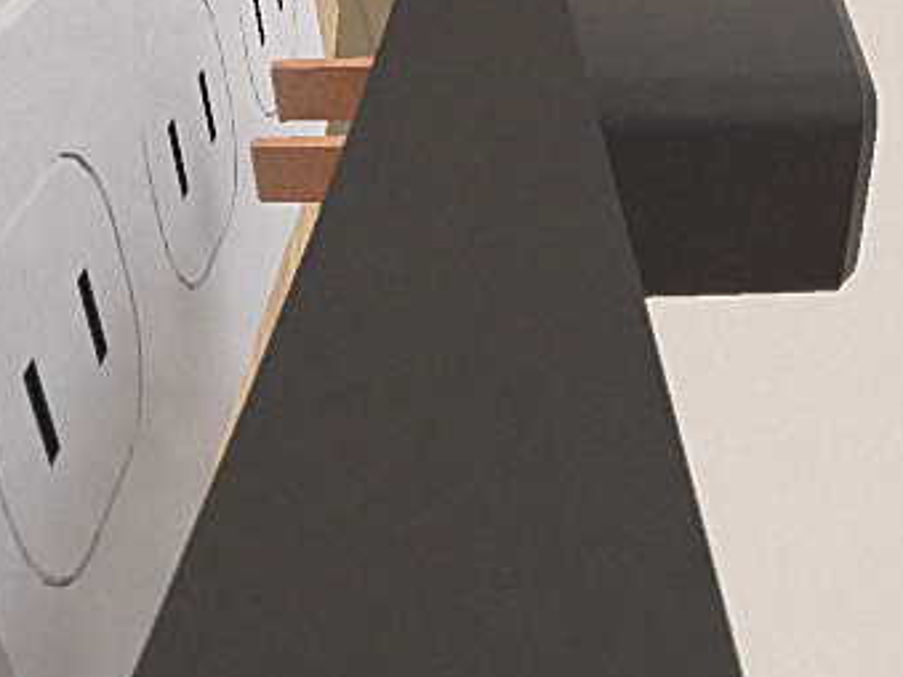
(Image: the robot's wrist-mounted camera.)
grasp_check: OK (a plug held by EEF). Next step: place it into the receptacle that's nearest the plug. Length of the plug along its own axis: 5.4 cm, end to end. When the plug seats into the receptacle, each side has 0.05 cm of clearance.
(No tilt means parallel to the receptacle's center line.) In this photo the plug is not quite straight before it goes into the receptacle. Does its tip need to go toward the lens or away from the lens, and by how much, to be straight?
Away from the lens, 2°

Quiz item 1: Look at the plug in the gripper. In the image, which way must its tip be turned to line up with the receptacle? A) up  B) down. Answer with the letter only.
B
